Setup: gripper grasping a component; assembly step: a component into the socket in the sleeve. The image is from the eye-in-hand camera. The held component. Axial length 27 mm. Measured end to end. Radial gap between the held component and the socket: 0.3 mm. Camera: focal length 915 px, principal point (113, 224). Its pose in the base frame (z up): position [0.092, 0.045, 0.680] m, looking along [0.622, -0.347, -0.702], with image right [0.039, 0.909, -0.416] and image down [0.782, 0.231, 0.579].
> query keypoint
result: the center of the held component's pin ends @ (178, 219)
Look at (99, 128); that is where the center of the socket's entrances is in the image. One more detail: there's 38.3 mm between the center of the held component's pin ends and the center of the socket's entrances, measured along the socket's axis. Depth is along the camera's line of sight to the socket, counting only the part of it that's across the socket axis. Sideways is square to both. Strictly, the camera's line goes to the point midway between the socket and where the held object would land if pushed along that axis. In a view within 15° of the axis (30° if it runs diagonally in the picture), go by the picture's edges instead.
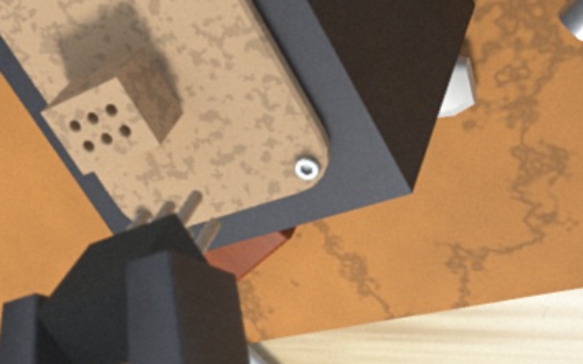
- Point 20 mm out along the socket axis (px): (53, 182)
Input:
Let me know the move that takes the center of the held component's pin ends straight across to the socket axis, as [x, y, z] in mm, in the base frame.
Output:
[14.1, -32.1, 0.0]
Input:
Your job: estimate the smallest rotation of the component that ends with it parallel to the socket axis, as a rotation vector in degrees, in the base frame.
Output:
[0, 3, 0]
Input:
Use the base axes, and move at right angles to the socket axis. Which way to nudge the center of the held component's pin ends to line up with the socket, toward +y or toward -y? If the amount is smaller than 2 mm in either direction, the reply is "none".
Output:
-y
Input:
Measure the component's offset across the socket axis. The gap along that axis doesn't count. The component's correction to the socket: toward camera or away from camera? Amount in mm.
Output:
Away from camera, 29 mm.
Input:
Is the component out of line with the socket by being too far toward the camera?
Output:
Yes
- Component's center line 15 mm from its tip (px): (139, 277)
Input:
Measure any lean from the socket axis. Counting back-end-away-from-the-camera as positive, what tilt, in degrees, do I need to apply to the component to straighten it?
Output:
2.2 degrees
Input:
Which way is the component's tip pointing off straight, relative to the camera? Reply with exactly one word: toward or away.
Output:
away
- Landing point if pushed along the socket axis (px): (256, 97)
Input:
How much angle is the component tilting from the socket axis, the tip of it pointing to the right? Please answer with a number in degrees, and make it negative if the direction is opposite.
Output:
1.2
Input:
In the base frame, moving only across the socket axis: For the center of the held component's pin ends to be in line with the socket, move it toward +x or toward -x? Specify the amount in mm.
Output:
14 mm +x
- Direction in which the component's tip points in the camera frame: [0.42, -0.54, 0.73]
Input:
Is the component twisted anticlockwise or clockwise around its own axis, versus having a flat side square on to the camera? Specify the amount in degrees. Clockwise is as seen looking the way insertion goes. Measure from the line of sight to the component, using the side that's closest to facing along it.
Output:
29.1° clockwise
